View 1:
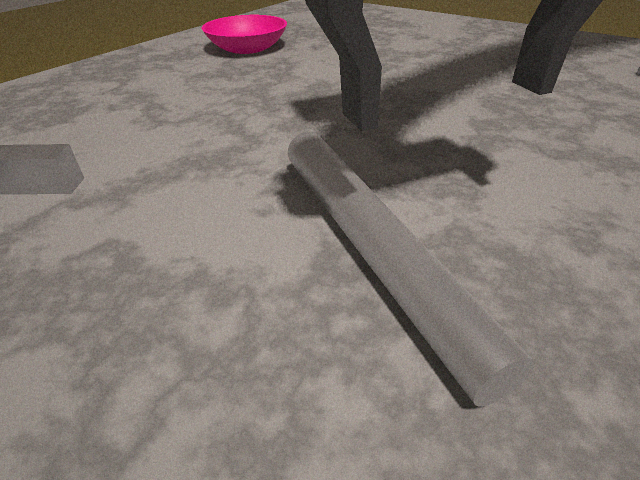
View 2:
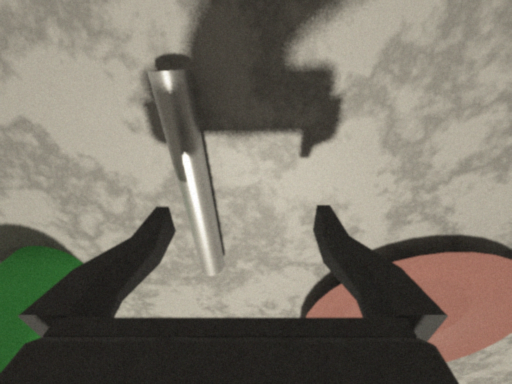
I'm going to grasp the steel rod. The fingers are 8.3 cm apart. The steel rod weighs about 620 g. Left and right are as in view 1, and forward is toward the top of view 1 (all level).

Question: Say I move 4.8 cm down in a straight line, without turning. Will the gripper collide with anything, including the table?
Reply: Yes.
